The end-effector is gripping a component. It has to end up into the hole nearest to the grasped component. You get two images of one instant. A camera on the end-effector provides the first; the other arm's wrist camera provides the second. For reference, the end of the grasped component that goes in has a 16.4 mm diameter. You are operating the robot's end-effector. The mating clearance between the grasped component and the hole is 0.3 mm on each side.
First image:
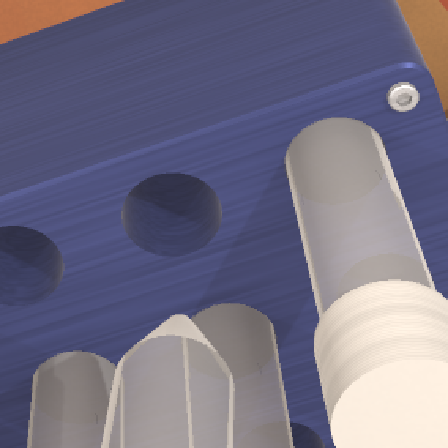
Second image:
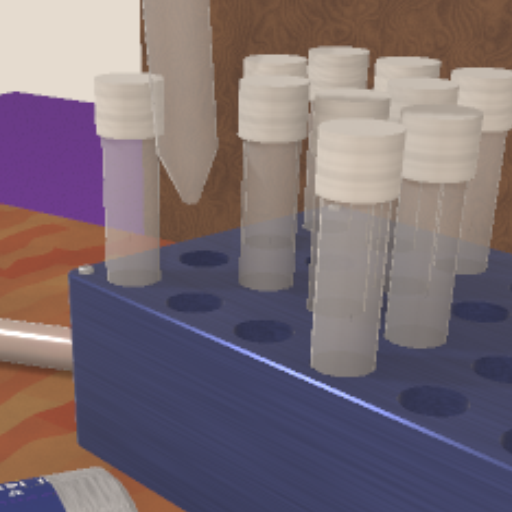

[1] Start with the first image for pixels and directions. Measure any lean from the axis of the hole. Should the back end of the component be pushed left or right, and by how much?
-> Right, 6°
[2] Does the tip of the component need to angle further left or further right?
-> Further left
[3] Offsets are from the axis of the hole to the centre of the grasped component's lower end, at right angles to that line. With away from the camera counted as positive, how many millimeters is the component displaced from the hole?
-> -1 mm
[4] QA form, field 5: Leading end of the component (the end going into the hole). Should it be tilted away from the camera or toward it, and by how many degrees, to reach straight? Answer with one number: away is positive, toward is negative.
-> -7°
